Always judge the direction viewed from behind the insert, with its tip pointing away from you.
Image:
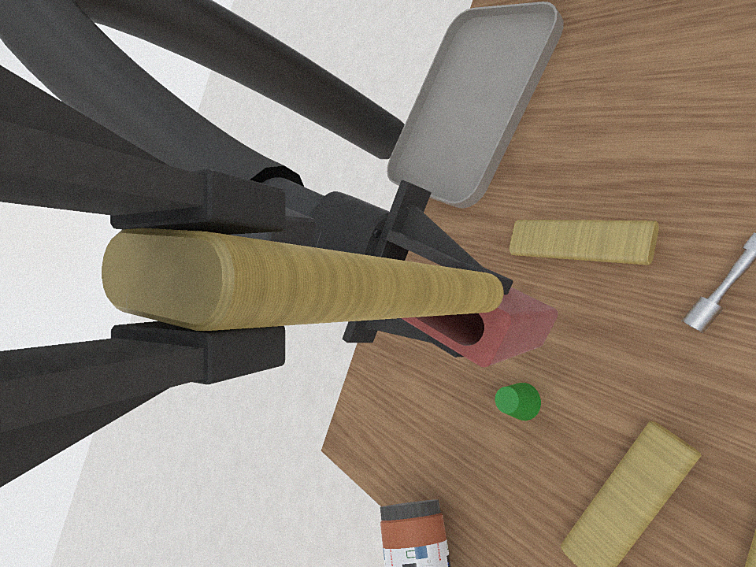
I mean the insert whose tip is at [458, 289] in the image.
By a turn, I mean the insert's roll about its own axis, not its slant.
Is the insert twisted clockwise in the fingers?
Yes
